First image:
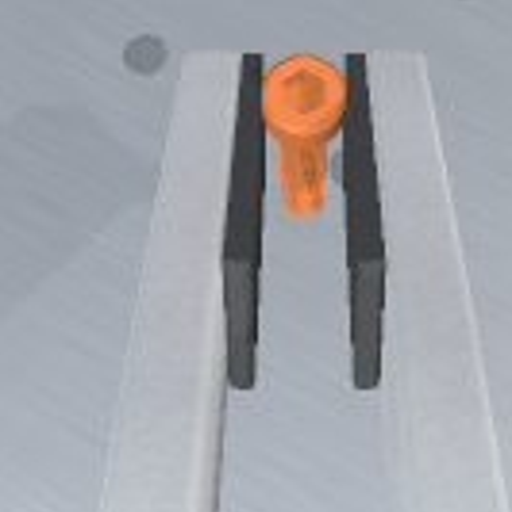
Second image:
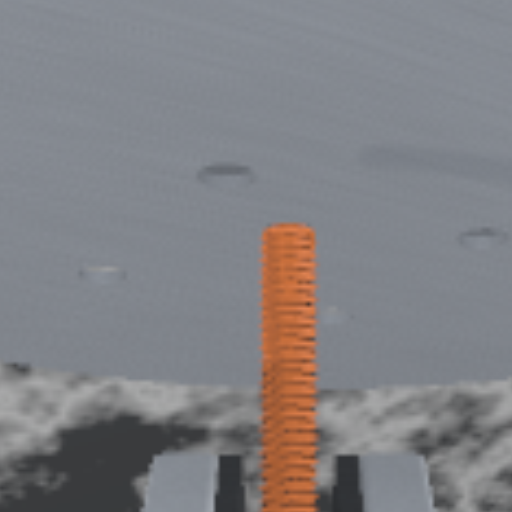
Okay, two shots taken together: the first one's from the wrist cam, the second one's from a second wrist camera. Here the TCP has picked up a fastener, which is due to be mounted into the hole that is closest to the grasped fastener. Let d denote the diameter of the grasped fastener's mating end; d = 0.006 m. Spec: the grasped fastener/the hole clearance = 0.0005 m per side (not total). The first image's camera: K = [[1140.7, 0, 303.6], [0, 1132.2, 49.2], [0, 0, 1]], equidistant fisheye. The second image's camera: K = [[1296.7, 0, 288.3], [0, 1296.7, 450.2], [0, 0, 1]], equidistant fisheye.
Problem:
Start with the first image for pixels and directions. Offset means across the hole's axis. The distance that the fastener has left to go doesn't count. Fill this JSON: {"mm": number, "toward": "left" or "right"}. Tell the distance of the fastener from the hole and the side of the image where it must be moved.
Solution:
{"mm": 6.6, "toward": "right"}

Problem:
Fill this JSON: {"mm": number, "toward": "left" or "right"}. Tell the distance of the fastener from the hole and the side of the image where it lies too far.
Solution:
{"mm": 6.6, "toward": "left"}

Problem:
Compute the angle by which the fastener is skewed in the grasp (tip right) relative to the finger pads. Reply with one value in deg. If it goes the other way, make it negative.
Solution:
0.0

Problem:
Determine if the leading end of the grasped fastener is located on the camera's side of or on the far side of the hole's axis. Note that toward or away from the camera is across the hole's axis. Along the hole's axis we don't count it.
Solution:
camera's side

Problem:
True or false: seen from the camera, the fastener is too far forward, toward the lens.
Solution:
True

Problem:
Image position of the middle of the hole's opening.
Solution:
(351, 168)

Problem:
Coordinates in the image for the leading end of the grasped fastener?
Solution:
(304, 198)

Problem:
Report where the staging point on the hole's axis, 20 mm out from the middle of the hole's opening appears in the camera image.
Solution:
(357, 125)

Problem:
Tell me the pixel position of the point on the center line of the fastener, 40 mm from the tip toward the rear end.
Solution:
(304, 100)

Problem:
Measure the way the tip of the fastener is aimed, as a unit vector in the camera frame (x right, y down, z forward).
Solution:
[0.00, 0.39, 0.92]

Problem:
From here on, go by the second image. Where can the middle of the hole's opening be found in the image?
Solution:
(226, 176)

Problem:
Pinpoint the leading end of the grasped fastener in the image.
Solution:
(288, 232)

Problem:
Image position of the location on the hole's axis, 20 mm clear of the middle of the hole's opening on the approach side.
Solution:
(223, 341)

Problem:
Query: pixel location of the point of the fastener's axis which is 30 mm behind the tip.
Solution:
(288, 509)

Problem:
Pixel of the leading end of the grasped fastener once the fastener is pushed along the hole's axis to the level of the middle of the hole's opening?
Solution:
(288, 147)

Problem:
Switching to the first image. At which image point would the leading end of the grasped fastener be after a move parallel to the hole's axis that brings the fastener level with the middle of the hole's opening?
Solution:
(304, 217)
